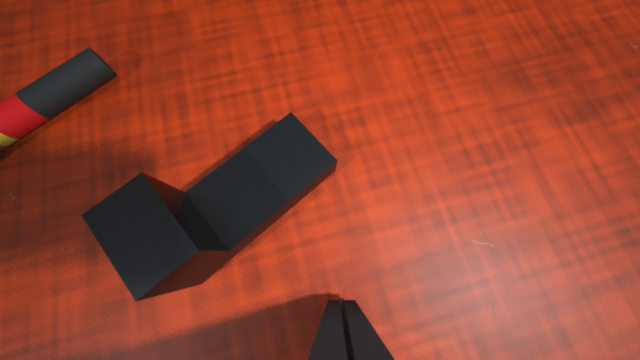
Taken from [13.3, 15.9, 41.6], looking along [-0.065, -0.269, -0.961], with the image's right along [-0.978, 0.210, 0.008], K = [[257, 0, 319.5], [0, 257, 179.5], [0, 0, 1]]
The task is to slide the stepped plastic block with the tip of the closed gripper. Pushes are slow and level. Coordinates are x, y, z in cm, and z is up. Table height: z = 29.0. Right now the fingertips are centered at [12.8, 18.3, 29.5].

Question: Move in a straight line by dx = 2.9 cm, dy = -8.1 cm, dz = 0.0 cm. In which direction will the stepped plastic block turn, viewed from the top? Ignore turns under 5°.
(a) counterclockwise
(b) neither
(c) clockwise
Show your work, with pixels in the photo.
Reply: The push goes from [340, 308] to [248, 149].
In the photo, it goes mostly up.
The center of mass is at [224, 206]. Projected to the push's height, it's at [232, 210].
The push's line passes right of the center of mass.
Pushing up, right of the center of mass, turns it counterclockwise.
Answer: a
